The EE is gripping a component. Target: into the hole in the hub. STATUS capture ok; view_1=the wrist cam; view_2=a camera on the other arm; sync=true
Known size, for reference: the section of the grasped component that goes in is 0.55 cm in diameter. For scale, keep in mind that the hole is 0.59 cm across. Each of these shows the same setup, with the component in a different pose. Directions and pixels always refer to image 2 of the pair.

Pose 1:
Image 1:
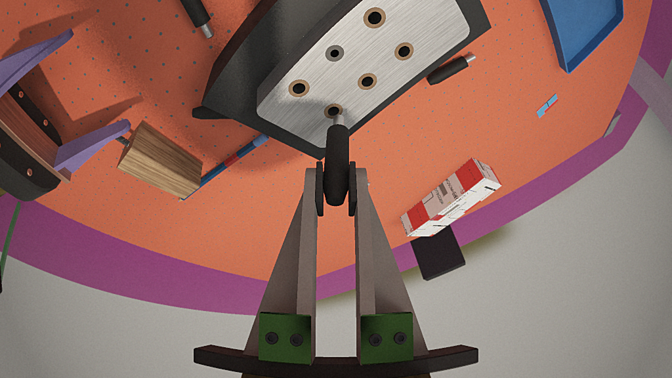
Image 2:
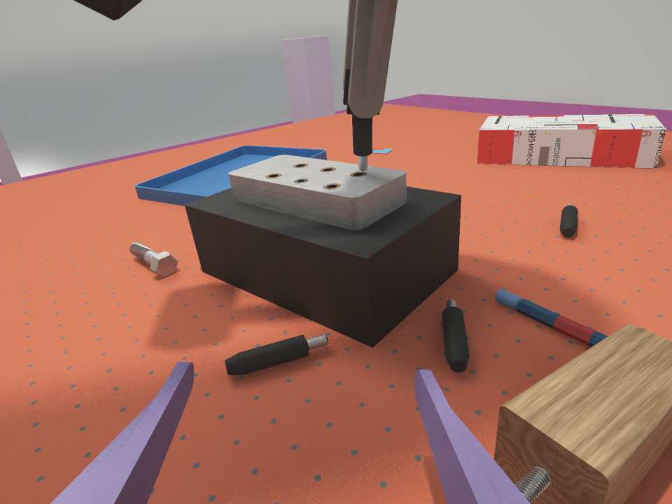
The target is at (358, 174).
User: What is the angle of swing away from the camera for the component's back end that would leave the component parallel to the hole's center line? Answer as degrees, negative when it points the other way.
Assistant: 14
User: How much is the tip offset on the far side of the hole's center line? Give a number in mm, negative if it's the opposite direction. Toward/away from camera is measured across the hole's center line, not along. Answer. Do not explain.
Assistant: 2.8
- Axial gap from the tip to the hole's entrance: 1.9 mm

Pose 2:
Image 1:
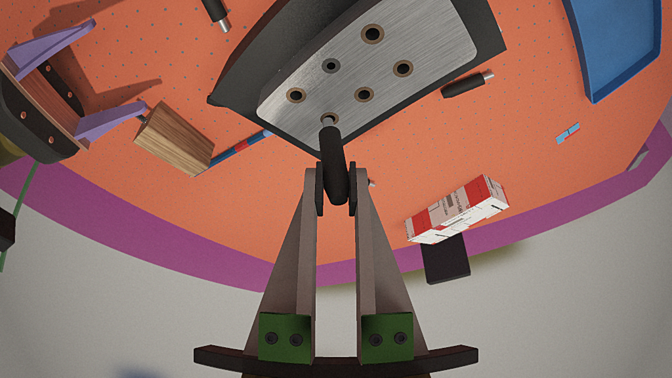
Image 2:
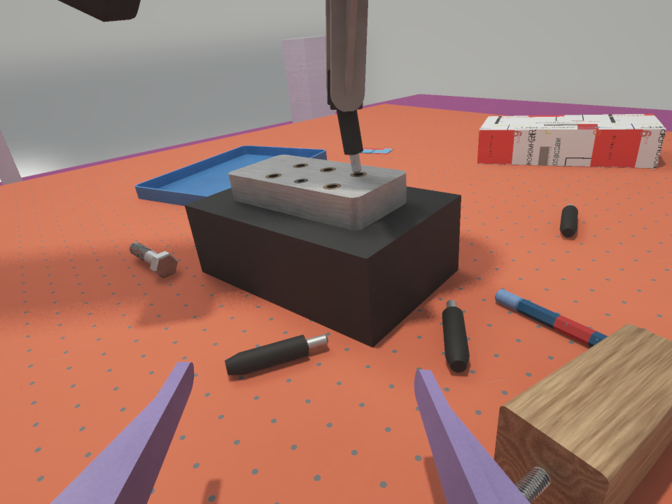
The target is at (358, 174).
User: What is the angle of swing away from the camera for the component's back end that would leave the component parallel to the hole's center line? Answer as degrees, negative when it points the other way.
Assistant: -2
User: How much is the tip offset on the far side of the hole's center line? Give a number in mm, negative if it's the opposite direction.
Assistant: -1.3
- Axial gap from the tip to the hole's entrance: 1.9 mm

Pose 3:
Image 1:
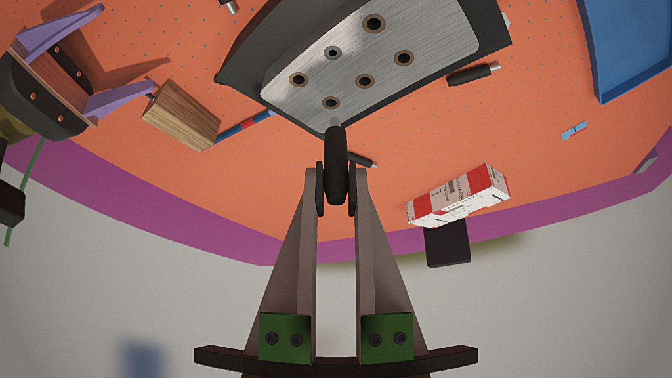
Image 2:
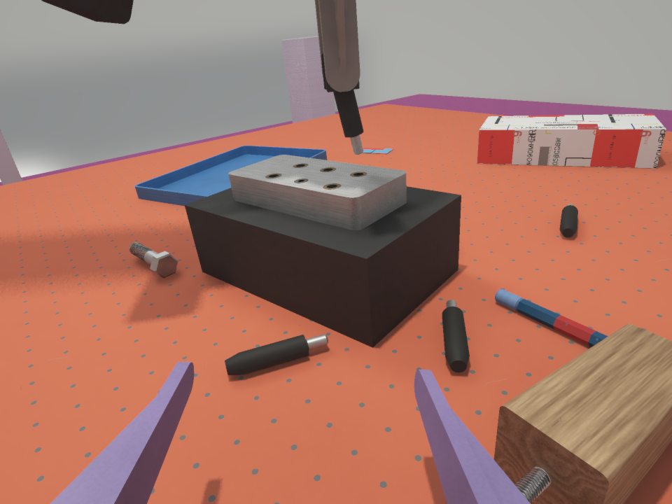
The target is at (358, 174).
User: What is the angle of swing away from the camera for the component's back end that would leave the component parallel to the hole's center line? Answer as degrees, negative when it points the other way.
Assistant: 1
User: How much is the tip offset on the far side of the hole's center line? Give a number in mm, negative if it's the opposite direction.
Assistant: 2.6
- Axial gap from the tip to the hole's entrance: 11.1 mm

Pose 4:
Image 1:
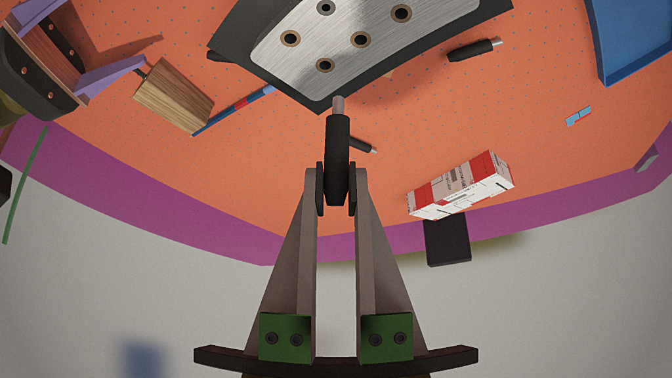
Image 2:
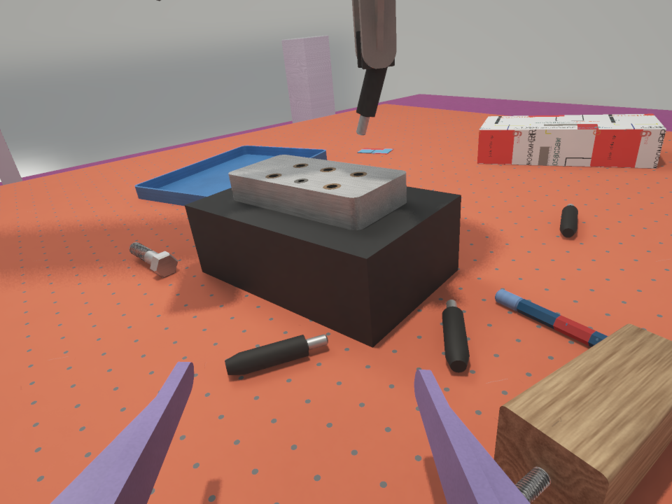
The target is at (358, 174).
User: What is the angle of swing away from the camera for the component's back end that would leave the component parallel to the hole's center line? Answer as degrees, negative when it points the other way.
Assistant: -1
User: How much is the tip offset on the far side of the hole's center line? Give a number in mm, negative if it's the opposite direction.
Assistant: 7.1
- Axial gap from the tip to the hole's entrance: 20.5 mm

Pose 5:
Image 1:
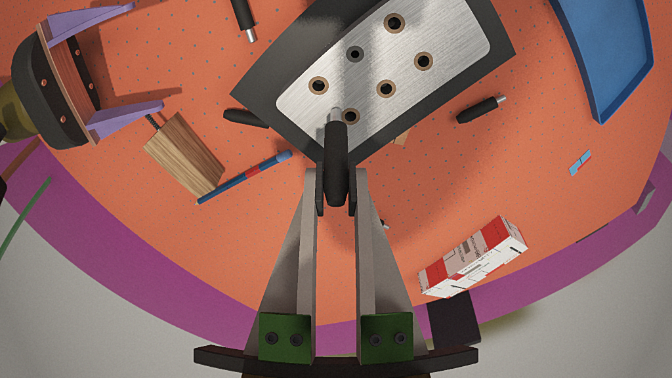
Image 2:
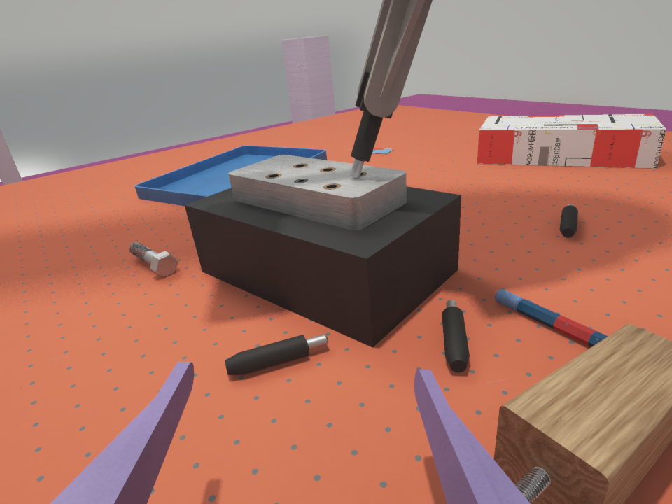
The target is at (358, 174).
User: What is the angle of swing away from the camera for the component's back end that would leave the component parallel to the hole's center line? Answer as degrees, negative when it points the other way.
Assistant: -2
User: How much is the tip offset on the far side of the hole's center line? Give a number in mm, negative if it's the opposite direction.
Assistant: -7.8
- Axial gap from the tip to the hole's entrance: 0.8 mm

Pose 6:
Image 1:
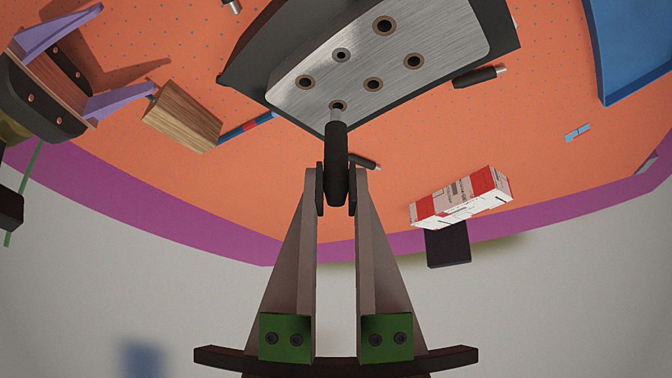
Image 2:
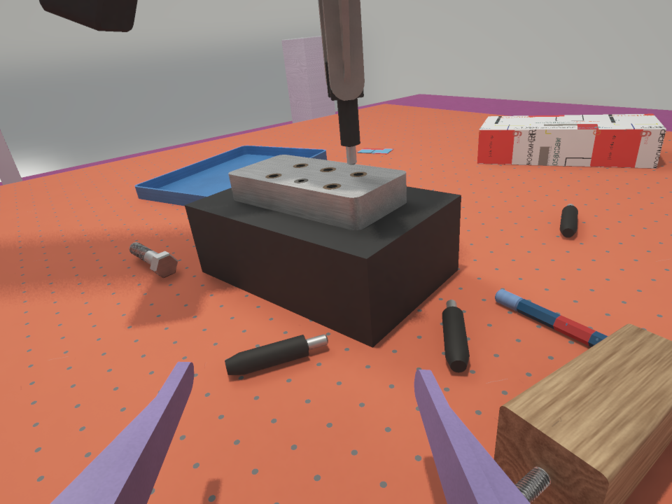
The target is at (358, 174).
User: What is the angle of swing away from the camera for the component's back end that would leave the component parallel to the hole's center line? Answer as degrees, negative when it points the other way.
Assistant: 0
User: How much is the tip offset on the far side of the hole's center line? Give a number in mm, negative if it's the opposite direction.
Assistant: -1.4
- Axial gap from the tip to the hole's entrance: 6.6 mm
